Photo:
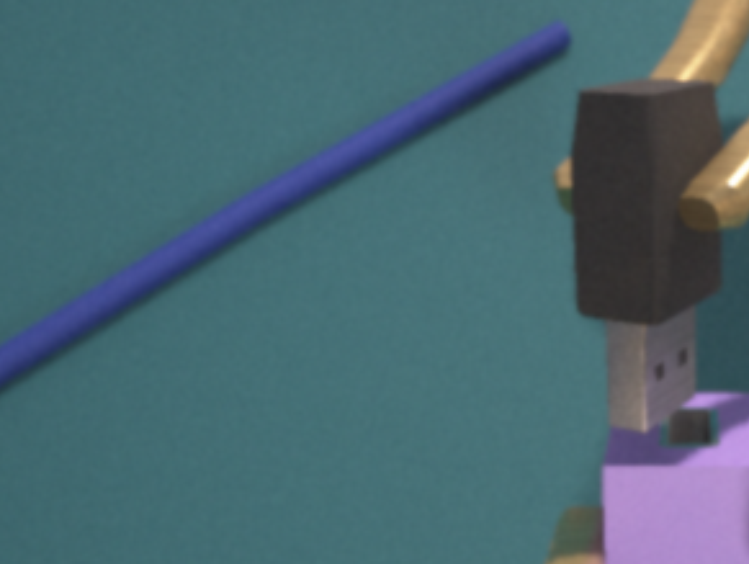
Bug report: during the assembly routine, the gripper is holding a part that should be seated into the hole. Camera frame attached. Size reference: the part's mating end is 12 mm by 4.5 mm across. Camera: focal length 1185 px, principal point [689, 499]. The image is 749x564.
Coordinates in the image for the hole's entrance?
[689, 427]
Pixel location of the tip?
[653, 412]
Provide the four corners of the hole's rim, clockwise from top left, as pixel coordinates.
[669, 410], [710, 410], [712, 445], [667, 445]
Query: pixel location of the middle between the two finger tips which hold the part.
[635, 207]
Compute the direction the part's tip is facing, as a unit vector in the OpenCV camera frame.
[0.00, 0.91, 0.42]
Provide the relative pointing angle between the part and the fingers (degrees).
67
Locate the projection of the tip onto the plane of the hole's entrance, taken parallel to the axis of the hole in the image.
[653, 440]
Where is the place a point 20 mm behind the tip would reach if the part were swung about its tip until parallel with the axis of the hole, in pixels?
[650, 224]
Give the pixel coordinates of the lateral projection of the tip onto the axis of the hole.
[689, 399]
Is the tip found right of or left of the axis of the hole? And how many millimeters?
4.0 mm left
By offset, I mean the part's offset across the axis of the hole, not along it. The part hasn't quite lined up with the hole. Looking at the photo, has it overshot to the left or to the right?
It has overshot to the left.
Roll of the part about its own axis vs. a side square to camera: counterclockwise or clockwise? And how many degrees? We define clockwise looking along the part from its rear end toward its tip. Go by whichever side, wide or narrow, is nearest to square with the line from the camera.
28° clockwise
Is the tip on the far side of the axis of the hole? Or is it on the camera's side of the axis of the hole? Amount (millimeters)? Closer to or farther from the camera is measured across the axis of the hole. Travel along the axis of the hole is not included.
4.6 mm to the camera's side
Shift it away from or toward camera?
Away
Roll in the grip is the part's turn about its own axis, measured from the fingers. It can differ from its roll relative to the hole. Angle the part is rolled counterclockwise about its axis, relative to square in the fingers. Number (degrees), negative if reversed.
7
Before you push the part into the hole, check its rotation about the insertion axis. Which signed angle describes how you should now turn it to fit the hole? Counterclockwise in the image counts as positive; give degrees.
+26°
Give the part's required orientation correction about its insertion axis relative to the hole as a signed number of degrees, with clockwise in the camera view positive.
-26°
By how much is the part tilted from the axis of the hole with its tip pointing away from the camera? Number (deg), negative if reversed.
2
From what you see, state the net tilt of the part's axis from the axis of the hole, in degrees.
2
